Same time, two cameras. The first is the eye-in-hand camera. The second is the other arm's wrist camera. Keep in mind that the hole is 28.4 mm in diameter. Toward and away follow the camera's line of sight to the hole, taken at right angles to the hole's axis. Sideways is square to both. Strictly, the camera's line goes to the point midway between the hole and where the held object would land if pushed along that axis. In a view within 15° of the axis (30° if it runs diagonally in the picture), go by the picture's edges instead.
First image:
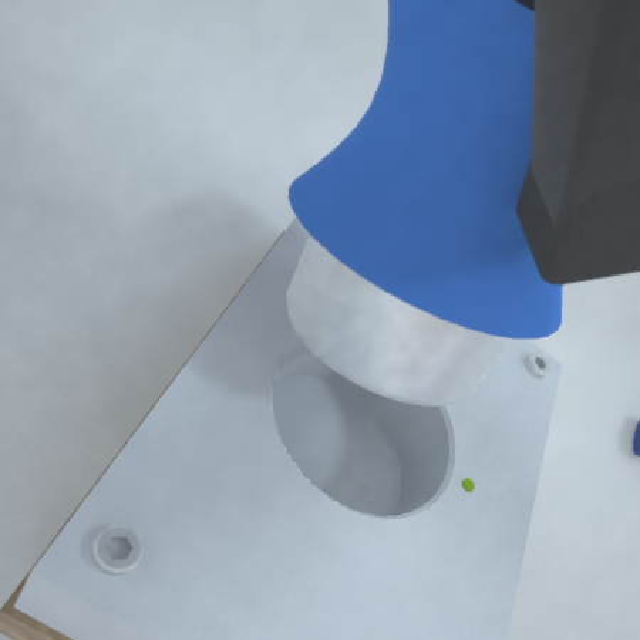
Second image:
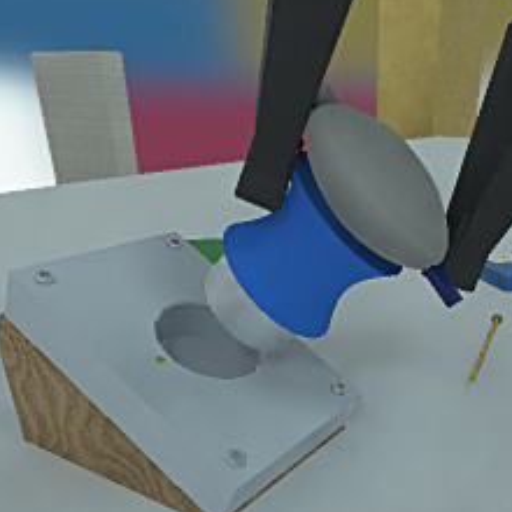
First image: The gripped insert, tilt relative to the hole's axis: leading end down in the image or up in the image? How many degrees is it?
16° down
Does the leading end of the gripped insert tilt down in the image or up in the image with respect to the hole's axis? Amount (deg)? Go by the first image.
16° down
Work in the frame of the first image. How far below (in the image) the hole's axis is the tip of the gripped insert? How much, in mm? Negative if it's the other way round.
-6
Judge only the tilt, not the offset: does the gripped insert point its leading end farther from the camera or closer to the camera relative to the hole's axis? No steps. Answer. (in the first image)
Closer
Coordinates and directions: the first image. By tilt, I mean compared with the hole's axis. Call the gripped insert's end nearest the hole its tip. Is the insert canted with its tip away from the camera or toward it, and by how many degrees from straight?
Tip toward the camera, 13°
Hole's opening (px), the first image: x=369, y=416
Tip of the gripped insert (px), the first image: x=382, y=339
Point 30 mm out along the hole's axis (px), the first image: x=516, y=287
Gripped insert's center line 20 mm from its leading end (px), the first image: x=457, y=195
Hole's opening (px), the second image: x=211, y=337
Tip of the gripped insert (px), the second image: x=245, y=310
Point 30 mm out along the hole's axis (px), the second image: x=247, y=244
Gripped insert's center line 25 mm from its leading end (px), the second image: x=312, y=250
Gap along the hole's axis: 10 mm
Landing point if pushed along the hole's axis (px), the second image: x=234, y=338
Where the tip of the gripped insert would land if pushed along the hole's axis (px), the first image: x=344, y=378
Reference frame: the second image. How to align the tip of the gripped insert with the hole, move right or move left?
Left
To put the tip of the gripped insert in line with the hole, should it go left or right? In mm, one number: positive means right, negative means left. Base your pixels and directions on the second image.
-6
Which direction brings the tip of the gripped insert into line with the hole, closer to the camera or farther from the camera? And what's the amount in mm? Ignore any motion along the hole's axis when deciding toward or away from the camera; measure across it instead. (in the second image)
3 mm closer
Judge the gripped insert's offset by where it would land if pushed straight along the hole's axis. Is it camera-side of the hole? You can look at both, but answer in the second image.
No.
